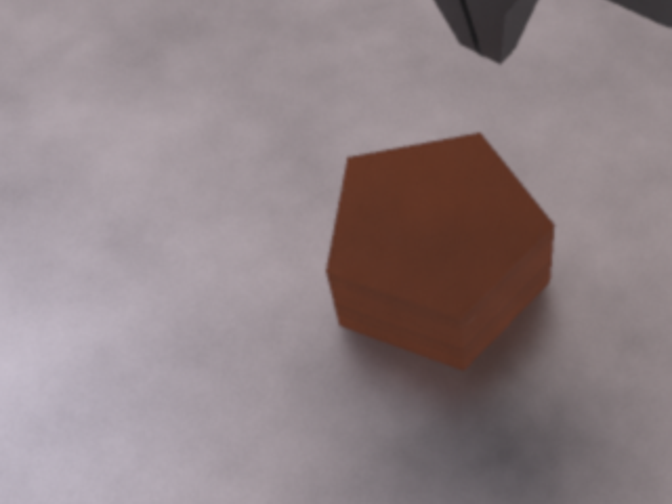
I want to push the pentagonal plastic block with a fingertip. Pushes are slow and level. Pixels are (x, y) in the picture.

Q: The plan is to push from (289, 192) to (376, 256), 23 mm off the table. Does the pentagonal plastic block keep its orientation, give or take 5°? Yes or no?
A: No
